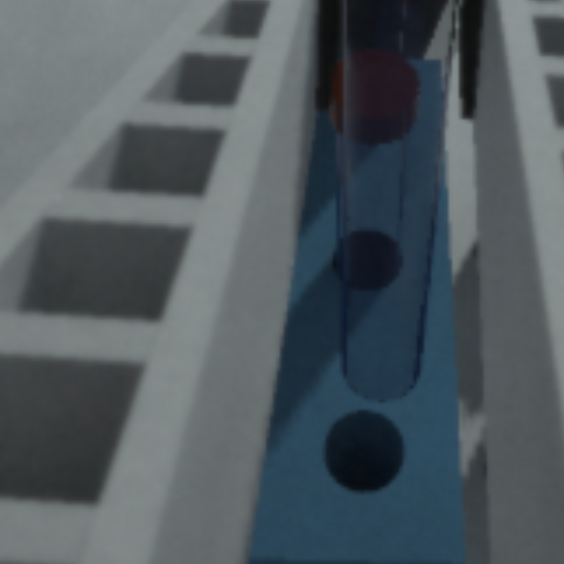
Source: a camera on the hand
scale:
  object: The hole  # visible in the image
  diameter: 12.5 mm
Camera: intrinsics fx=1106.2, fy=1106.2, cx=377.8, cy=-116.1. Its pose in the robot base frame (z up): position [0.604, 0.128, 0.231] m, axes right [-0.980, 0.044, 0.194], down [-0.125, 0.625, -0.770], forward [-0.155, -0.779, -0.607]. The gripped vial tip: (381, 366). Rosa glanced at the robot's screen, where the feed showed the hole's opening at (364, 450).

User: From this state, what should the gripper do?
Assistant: Move the gripped vial 2 mm left. Then slide it straight in.
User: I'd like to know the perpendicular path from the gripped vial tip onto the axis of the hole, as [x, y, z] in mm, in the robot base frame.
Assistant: [1.9, -0.2, -0.3]
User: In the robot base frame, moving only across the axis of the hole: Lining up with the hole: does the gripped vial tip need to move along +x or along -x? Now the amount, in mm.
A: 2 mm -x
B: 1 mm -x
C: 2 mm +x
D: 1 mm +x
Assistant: C
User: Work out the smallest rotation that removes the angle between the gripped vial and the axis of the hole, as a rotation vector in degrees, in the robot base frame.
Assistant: [0, 0, 0]
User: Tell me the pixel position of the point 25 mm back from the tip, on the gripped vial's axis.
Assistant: (387, 263)
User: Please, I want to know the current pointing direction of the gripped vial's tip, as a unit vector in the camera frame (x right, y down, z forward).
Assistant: [-0.03, 0.79, 0.62]
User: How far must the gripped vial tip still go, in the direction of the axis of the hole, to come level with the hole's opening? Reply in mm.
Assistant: 25 mm
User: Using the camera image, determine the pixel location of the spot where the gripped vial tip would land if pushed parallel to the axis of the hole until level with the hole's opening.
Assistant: (376, 451)
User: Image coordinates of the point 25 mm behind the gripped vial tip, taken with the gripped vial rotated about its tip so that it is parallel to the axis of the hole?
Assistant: (387, 263)
